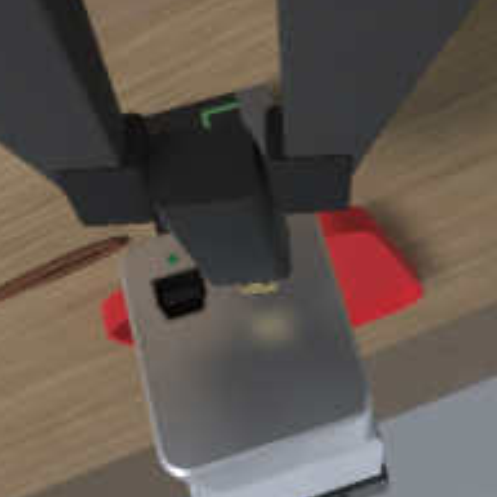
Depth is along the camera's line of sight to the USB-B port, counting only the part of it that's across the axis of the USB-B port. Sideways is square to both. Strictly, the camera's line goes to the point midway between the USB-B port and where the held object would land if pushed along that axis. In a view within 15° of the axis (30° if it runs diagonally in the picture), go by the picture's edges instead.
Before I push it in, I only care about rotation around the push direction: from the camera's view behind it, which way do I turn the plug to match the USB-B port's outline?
Counterclockwise
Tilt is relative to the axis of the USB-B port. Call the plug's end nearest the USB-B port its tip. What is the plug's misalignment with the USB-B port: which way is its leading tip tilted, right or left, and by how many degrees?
Right, 2.9 degrees
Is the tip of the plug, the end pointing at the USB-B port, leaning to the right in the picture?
Yes
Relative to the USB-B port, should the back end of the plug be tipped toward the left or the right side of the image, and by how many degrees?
Toward the right side, 2.9 degrees
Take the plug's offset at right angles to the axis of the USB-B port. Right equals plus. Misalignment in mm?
14 mm
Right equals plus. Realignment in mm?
-14 mm
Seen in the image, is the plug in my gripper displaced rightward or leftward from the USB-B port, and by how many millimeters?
Rightward, 14 mm
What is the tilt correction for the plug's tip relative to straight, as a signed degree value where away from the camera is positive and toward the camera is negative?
-2.3°
